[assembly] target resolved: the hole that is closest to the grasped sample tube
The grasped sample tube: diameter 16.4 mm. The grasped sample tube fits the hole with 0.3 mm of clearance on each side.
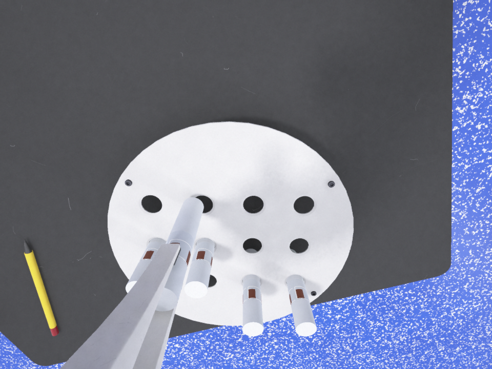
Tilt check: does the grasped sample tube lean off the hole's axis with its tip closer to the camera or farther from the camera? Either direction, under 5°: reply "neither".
neither
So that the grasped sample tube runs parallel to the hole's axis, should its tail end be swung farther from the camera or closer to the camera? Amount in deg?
0.6° closer
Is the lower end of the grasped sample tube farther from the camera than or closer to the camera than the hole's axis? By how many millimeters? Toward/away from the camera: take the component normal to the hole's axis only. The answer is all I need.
1.3 mm closer
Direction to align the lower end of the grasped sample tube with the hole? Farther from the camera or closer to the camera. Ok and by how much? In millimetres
1.3 mm farther
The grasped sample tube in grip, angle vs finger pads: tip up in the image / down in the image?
Up
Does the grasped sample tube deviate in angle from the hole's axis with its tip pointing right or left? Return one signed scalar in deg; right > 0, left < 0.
-0.2
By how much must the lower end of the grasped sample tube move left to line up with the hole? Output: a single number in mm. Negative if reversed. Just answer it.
-6.6
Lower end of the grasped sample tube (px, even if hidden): (193, 205)
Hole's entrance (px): (202, 205)
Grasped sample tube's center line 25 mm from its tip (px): (187, 223)
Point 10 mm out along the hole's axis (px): (200, 211)
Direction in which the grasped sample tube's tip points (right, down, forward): [0.00, -0.43, 0.90]
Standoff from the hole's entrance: 7.3 mm
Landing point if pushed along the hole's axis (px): (195, 201)
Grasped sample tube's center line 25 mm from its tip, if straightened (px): (187, 223)
